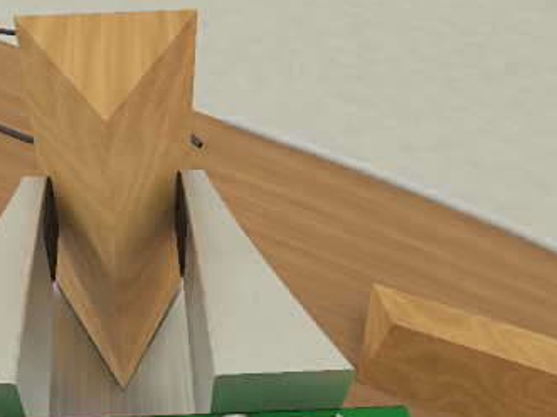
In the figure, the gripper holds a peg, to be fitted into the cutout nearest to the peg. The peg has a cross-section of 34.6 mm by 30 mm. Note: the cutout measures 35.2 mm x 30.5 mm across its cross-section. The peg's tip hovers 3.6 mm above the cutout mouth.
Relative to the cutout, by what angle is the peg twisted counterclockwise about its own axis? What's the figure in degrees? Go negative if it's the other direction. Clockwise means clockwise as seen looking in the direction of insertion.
0
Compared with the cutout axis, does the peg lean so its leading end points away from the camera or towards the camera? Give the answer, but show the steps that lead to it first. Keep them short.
Leading end at (121, 313)
50 mm back along its center line: (114, 188)
If it were straight, that would be at (147, 177)
The difference has a component of 14.9 px towards the camera
At about 3.25 px/mm, that's 14.9 / 3.25 = 4.6 mm
Its back end leans asin(4.6 / 50) = 5° that way, so its leading end points away from the camera
Answer: away
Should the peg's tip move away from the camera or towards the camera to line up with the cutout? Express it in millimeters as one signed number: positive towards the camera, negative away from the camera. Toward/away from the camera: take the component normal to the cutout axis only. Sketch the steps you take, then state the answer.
Leading end at (121, 313), cutout at (120, 316)
Gap along the axis ≈ 3.6 mm
Pushed straight in, it lands at (120, 321)
Its miss has a component of 5.7 px towards the camera
Scale that way ≈ 3.26 px/mm
Offset = 5.7 / 3.26 = 1.7 mm
Answer: -1.7
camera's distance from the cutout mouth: 18.3 cm
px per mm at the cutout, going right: 3.7
